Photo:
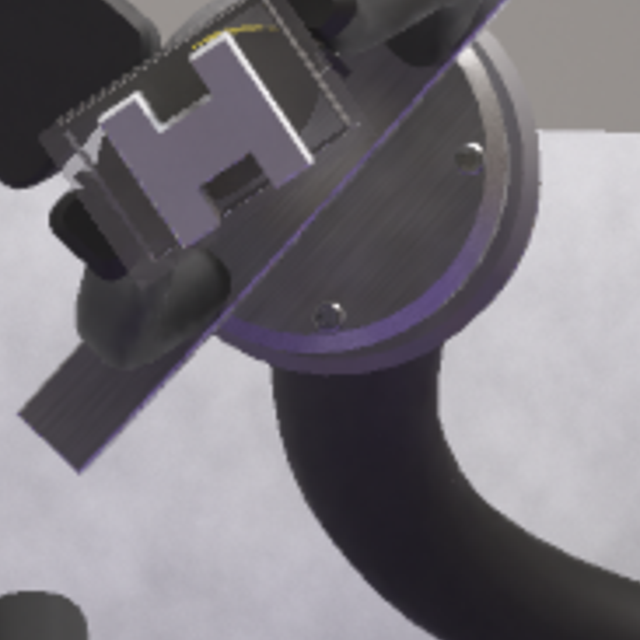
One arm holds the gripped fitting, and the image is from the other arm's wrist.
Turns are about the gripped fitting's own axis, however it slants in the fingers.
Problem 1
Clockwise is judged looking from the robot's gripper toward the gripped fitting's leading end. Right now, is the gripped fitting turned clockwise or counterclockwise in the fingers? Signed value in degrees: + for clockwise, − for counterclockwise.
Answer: -15

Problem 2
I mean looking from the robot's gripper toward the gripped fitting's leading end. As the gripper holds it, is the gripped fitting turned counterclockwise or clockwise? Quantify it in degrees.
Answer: 15° counterclockwise

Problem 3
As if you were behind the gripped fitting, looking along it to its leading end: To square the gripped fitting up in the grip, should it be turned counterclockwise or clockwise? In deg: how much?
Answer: 15° clockwise
